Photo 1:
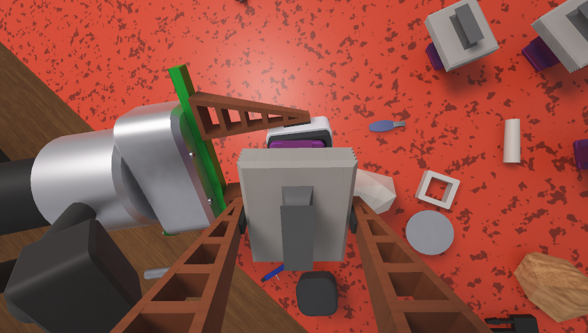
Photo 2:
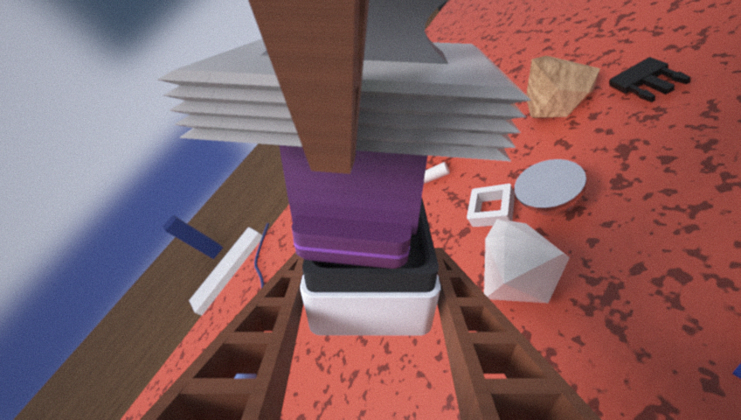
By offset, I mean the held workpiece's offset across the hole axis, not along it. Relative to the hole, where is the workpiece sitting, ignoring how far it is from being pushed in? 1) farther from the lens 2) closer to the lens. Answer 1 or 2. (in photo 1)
2

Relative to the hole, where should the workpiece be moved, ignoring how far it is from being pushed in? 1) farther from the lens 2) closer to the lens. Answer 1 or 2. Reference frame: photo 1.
1

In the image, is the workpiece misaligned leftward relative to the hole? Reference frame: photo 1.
Yes

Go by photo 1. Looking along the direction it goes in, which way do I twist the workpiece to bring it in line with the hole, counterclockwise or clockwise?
Twist it 7° counterclockwise.

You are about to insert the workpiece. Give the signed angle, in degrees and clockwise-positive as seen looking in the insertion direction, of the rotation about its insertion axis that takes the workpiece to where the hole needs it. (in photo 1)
-7°

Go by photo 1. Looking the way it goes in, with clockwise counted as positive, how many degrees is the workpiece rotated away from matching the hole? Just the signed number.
+7
